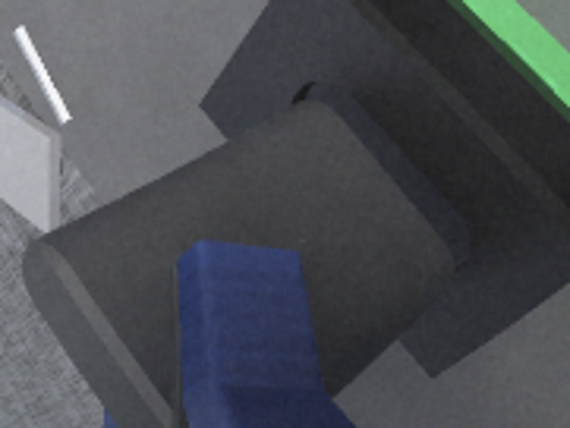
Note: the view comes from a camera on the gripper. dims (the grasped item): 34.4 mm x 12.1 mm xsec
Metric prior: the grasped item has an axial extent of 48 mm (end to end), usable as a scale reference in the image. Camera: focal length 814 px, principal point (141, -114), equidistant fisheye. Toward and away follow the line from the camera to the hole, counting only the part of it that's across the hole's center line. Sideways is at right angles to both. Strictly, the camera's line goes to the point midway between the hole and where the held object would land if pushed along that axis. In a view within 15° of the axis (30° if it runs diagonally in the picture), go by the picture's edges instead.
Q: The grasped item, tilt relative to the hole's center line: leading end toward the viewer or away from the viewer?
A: Toward
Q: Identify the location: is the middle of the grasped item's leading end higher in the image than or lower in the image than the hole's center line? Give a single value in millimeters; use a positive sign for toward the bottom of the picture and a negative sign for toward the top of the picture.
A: +1
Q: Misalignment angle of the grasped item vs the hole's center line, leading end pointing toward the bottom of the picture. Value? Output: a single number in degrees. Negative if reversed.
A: -1
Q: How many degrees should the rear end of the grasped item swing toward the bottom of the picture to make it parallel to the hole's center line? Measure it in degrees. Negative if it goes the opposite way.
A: -1
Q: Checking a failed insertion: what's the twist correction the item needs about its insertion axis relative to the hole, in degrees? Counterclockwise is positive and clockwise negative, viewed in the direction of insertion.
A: 4°
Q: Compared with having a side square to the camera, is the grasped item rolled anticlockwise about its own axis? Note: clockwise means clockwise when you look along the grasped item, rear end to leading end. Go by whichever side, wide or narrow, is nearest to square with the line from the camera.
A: Yes
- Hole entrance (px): (376, 180)
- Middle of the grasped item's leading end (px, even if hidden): (371, 196)
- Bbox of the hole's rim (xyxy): [290, 81, 470, 278]
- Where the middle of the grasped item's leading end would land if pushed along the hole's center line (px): (383, 187)
